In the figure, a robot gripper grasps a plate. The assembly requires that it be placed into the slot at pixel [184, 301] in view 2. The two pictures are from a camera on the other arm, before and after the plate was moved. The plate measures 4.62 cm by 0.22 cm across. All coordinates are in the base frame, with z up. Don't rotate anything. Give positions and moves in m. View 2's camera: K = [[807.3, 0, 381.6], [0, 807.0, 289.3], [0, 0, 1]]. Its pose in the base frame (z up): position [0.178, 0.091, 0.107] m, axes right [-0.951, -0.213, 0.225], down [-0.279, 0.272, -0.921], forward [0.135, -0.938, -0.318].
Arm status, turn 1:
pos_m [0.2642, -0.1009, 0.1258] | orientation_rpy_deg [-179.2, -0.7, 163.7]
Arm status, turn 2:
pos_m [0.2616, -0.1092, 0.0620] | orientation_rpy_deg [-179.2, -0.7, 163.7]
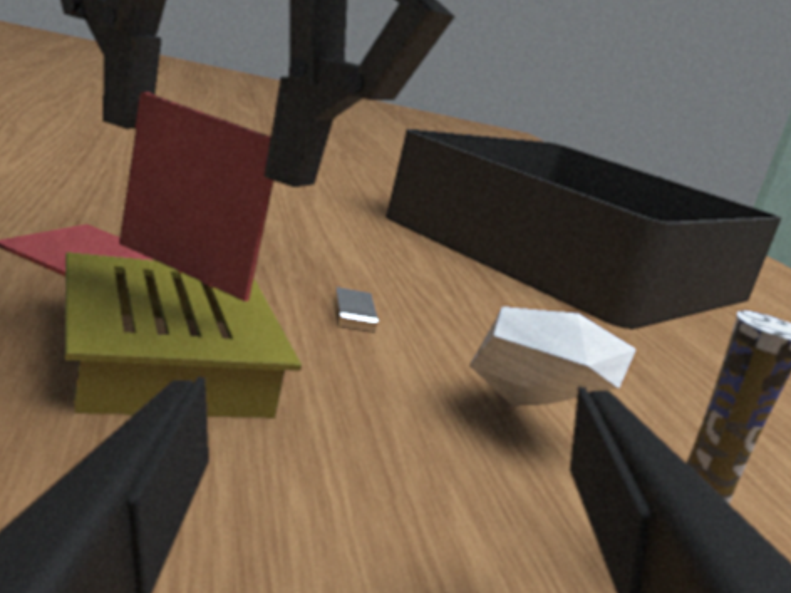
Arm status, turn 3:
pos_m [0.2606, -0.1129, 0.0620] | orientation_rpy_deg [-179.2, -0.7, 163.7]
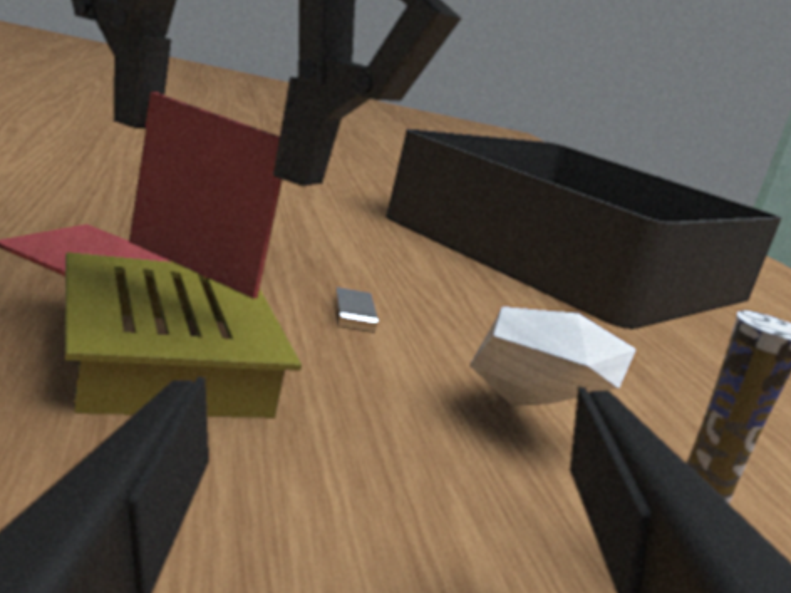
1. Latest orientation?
[-179.2, -0.7, 163.7]

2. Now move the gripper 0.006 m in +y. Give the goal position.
[0.2606, -0.1069, 0.0620]
